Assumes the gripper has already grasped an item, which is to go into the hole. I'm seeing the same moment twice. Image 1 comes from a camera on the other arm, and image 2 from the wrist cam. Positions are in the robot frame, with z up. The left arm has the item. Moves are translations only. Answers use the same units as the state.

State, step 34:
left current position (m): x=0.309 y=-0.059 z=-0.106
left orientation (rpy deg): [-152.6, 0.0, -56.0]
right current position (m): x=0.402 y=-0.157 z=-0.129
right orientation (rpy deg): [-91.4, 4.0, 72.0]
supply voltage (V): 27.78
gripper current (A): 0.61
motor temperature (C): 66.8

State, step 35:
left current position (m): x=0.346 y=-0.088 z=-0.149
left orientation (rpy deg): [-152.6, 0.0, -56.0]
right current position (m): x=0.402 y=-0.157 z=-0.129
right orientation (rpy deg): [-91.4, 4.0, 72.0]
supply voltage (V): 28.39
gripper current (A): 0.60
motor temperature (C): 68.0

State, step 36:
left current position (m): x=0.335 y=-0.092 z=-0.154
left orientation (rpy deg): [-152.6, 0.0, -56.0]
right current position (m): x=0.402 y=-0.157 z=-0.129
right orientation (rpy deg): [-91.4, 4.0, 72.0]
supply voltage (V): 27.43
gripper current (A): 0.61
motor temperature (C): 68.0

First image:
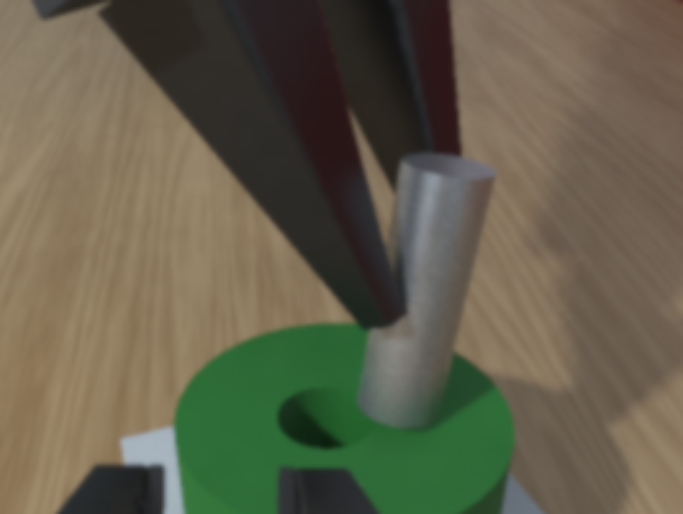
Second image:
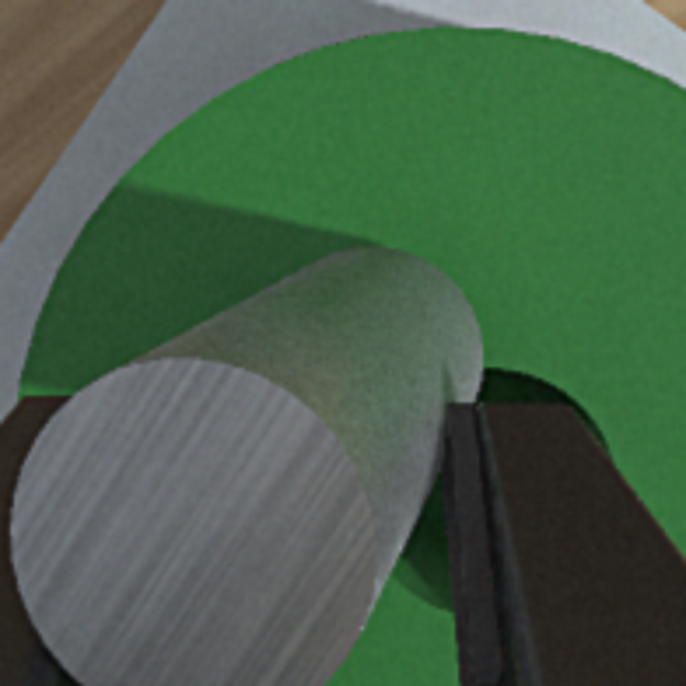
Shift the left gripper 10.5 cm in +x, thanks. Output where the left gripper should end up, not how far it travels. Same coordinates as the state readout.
x=0.440 y=-0.092 z=-0.154
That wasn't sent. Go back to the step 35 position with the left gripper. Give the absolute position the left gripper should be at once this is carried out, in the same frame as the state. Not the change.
x=0.346 y=-0.088 z=-0.149
